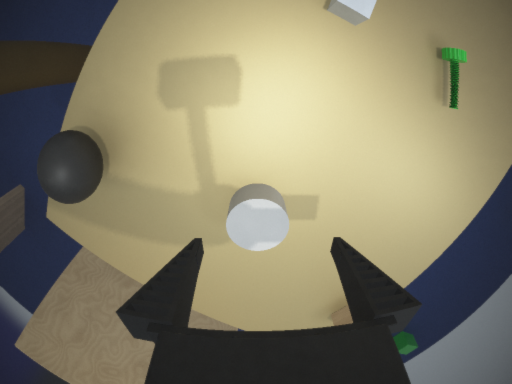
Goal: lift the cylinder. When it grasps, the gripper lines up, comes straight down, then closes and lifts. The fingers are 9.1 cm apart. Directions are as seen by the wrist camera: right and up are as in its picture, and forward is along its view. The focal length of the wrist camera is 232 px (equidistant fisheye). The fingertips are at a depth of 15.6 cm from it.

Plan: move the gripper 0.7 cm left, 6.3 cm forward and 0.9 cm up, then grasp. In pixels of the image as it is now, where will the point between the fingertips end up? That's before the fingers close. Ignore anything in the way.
(257, 221)

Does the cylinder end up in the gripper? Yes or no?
Yes

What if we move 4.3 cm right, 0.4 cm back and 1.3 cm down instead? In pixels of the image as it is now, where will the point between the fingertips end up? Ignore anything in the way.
(328, 263)

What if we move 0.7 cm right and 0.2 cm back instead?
(278, 246)

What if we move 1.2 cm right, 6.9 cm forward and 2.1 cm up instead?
(277, 208)

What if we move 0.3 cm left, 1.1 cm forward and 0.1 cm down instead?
(262, 243)
